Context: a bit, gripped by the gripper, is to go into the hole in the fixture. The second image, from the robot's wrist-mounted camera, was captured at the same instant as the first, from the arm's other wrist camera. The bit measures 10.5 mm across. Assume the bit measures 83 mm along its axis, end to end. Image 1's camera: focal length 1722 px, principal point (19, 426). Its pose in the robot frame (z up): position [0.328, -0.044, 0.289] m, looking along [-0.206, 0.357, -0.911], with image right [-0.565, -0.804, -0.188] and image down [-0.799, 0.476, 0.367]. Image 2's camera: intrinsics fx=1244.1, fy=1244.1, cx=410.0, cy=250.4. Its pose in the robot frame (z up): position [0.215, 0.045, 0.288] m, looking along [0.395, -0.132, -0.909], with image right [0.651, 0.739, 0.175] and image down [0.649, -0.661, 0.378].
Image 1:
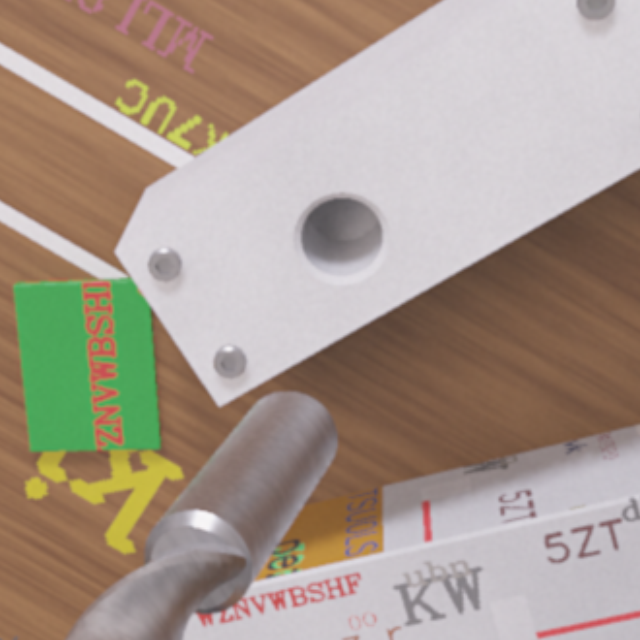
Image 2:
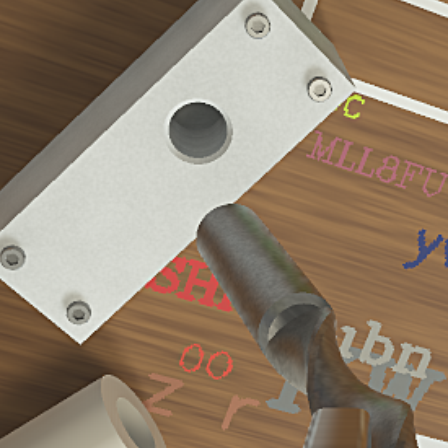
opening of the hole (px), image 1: (341, 239)
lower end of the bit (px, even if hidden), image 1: (293, 433)
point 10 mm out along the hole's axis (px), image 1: (340, 258)
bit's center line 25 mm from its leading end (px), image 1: (231, 517)
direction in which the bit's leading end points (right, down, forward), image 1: [0.38, -0.33, 0.86]
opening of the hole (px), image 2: (198, 131)
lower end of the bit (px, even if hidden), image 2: (228, 233)
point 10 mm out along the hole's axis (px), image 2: (199, 146)
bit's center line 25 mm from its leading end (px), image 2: (272, 296)
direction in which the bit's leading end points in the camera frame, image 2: [-0.37, -0.35, 0.86]
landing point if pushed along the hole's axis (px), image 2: (214, 111)
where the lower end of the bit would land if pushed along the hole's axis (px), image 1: (312, 262)
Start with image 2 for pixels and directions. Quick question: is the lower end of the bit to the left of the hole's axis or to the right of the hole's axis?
right
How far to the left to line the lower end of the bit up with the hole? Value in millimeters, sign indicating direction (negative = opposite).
3.6
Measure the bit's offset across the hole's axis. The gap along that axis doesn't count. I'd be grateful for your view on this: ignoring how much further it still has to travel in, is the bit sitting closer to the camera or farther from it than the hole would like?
closer
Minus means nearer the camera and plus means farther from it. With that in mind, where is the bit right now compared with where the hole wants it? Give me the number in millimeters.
-4.0 mm
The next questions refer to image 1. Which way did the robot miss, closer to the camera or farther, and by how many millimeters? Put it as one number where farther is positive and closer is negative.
+3.8 mm
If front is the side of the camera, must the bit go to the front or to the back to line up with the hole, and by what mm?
To the front, 3.8 mm.
